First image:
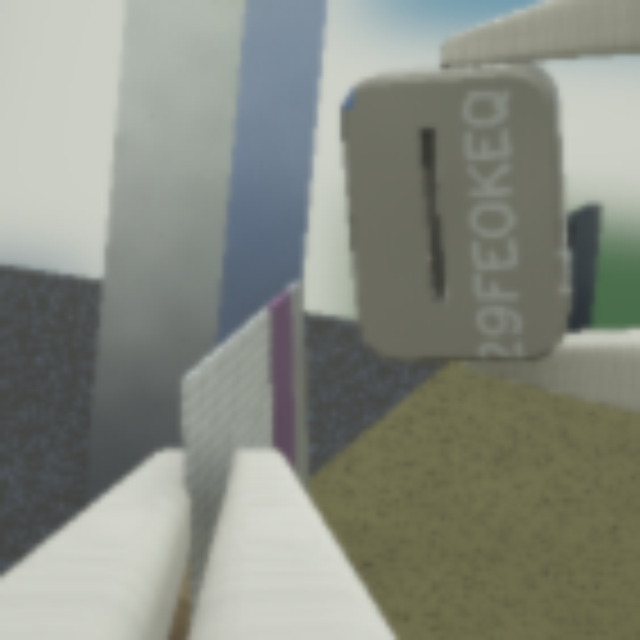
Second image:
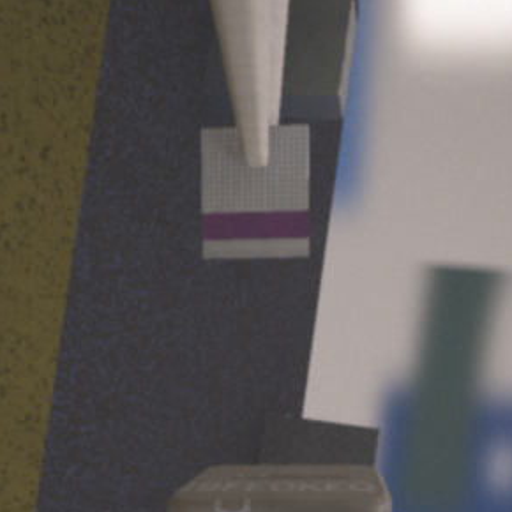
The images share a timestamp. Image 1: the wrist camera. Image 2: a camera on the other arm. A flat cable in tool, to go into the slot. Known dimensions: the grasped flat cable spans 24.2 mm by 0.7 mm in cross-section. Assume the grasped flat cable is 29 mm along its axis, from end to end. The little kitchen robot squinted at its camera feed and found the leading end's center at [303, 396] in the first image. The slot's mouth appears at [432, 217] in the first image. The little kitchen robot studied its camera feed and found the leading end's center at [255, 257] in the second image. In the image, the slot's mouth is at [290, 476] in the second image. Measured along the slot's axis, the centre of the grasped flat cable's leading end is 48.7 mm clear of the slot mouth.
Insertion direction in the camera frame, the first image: [0.22, -0.13, 0.97]
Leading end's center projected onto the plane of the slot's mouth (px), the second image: [258, 469]
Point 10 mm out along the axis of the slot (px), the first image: [421, 232]
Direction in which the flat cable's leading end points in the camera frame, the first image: [0.26, -0.13, 0.96]
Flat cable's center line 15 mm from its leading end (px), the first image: [251, 457]

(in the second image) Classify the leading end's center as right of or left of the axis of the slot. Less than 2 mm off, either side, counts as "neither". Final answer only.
Left

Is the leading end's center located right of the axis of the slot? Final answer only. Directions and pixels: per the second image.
No

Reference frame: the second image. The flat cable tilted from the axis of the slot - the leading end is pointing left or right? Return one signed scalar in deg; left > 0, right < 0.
0
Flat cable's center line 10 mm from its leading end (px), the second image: [255, 212]

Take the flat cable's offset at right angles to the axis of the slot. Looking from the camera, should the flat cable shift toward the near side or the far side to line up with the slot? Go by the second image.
Near side

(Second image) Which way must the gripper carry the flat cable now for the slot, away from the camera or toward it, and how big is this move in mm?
Toward the camera, 7.6 mm.
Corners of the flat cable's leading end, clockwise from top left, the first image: [296, 283], [303, 283], [309, 505], [303, 505]
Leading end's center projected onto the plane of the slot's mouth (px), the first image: [393, 273]
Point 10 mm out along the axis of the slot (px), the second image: [290, 431]

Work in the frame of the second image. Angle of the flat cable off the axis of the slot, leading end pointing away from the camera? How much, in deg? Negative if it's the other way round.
-2

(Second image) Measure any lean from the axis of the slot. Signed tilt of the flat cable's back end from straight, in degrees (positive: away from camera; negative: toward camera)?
+2°
